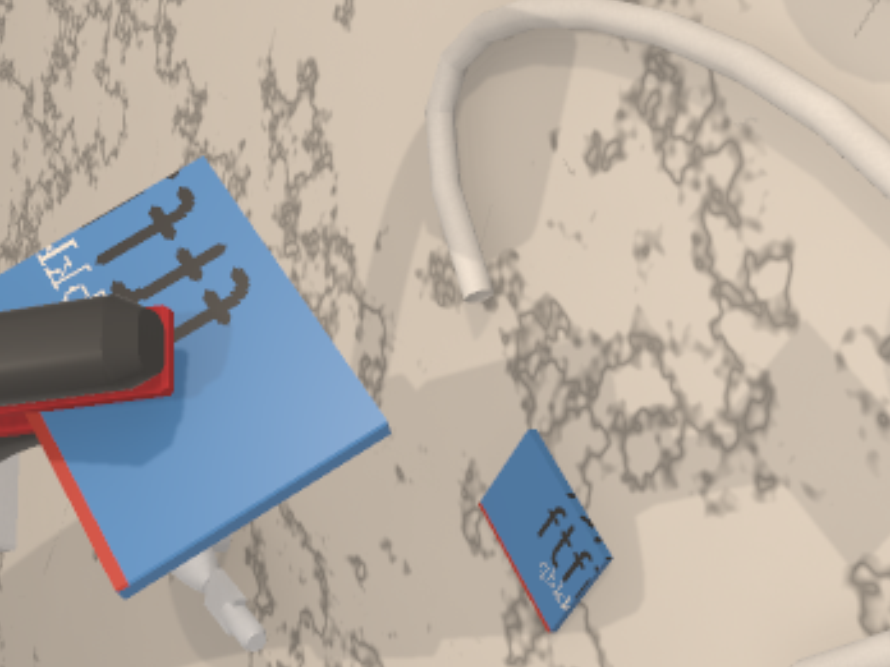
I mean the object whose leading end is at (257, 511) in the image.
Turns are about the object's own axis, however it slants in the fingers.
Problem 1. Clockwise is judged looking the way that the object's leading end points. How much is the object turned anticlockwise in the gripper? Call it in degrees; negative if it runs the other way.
17

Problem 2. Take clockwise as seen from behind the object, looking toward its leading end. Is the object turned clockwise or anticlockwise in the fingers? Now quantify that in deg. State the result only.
17 degrees anticlockwise

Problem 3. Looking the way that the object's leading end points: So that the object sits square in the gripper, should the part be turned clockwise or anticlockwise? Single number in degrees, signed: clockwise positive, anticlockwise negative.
17

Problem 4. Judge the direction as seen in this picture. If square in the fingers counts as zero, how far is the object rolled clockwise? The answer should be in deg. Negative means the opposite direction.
17

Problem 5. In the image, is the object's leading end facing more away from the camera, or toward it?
toward
